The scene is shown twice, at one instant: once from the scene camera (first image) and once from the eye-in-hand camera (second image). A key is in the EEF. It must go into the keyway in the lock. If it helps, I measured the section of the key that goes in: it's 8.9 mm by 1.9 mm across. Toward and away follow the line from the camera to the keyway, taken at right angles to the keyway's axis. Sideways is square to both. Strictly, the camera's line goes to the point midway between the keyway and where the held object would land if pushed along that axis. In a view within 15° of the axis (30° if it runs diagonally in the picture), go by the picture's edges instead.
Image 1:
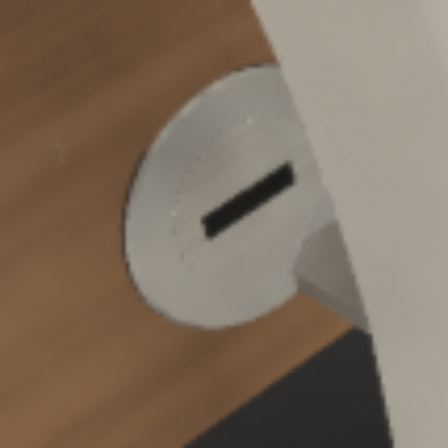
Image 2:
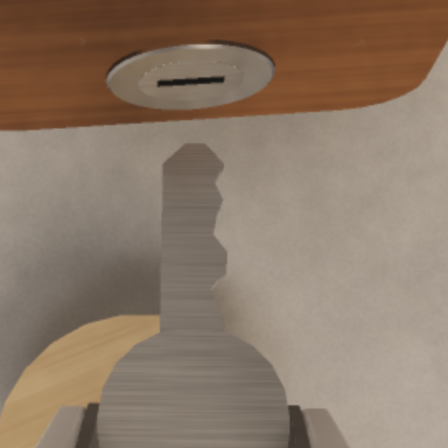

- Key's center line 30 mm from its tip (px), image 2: x=193, y=361
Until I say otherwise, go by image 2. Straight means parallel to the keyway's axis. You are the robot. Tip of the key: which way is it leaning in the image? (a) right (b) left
a
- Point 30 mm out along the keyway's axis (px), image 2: x=205, y=292
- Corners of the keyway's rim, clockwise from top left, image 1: x=200, y=217, x=289, y=159, x=296, y=182, x=207, y=241
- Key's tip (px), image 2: x=195, y=145
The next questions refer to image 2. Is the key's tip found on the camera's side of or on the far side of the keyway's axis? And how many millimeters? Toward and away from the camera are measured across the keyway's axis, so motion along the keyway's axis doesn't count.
0 mm
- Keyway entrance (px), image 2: x=190, y=81
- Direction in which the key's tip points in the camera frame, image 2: [0.02, -0.96, 0.29]
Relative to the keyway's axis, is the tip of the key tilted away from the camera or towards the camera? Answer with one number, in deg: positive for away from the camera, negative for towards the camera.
4.0
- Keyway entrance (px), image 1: x=248, y=200
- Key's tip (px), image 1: x=319, y=240
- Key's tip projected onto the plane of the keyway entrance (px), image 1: x=249, y=200
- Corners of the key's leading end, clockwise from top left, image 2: x=185, y=143, x=204, y=143, x=204, y=148, x=185, y=148
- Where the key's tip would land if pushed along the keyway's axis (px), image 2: x=190, y=81
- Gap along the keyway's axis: 9 mm
